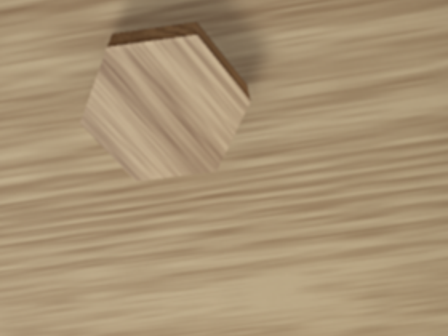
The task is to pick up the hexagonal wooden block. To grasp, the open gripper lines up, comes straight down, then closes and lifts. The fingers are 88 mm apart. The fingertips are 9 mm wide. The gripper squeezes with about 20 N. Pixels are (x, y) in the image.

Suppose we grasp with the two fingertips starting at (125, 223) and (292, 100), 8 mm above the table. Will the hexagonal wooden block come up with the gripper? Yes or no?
No
